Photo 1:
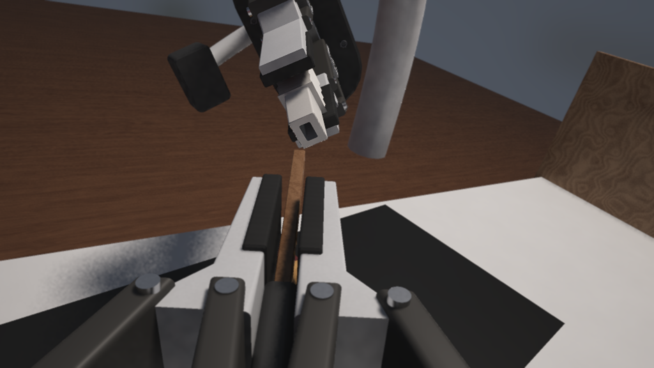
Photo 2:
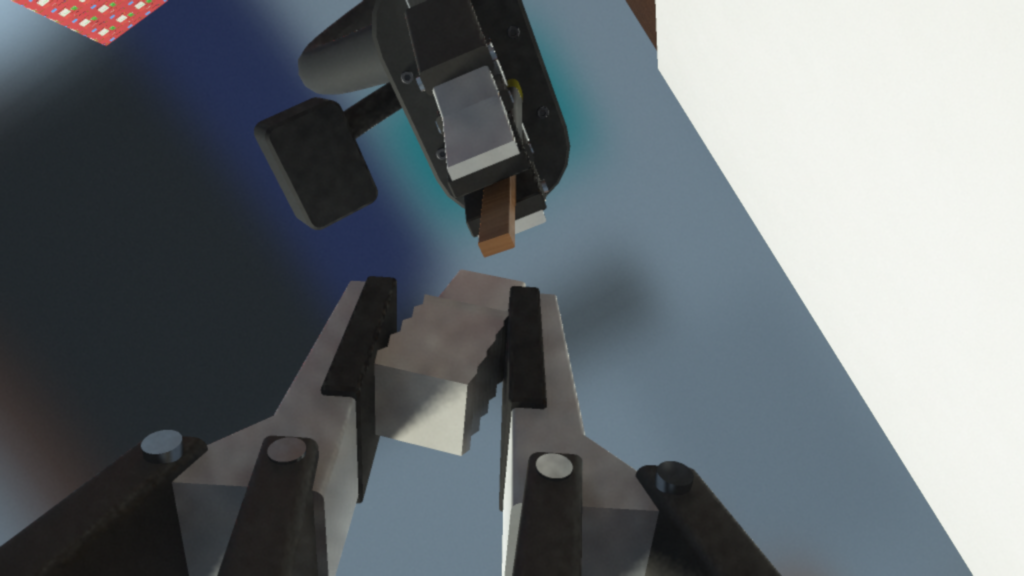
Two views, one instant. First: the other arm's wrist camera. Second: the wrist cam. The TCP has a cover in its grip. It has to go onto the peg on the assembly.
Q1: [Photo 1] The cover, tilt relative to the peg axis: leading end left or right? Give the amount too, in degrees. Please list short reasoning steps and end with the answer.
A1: Leading end at [308, 131]
30 mm back along its center line: [299, 88]
If it were straight, that would be at [311, 100]
The difference has a component of 13.1 px left
At about 2.27 px/mm, that's 13.1 / 2.27 = 5.8 mm
Its back end leans asin(5.8 / 30) = 11° that way, so its leading end points right
Answer: right, 11°
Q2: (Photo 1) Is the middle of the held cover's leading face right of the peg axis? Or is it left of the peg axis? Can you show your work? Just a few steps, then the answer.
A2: Leading end at [308, 131], peg at [299, 159]
Gap along the axis ≈ 18.6 mm
Pushed straight on, it lands at [306, 155]
Its miss has a component of 6.4 px right
Scale that way ≈ 2.79 px/mm
Offset = 6.4 / 2.79 = 2.3 mm
Answer: right
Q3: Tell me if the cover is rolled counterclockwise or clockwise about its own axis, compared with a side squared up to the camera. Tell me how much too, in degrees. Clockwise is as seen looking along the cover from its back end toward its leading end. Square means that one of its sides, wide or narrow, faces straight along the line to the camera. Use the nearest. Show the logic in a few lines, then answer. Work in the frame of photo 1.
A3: Across its leading end, its midline runs from [295, 136] to [321, 126]
Square to the camera, that would run from [294, 134] to [322, 128]
So it's rolled about 14° clockwise
Answer: clockwise, 14°
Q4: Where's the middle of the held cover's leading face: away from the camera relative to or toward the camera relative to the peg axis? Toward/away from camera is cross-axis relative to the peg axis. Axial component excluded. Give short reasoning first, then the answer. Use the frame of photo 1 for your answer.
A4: Photo 1: leading end at [308, 131], peg at [299, 159]
Photo 2: leading end at [490, 297], peg at [496, 245]
Let g be the gap along the axis, d the offset away from photo 1's camera, and s the offset to the right in photo 1
s ≈ 2.3 mm
In photo 1 it looks 11.3 mm out along the axis: 0.52 g - 0.86 d + 0.01 s = 11.3
In photo 2 it looks -0.6 mm across the axis (right is positive): 0.88 d + 0.48 s = -0.6
Solving: g = 18.5 mm, d = -1.9 mm
Answer: toward
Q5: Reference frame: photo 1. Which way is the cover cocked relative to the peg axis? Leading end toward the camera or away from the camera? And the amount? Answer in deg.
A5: away, 10°
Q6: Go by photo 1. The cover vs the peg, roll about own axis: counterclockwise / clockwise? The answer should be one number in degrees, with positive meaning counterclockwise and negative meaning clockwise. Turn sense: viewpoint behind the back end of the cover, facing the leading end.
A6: -26
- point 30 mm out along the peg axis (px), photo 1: [303, 122]
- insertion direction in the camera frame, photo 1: [-0.02, 0.56, -0.83]
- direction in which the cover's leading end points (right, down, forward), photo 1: [0.15, 0.70, -0.69]
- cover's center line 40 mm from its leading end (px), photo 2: [425, 400]
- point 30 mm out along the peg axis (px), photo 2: [492, 315]
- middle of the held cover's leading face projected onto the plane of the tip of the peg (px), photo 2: [493, 256]
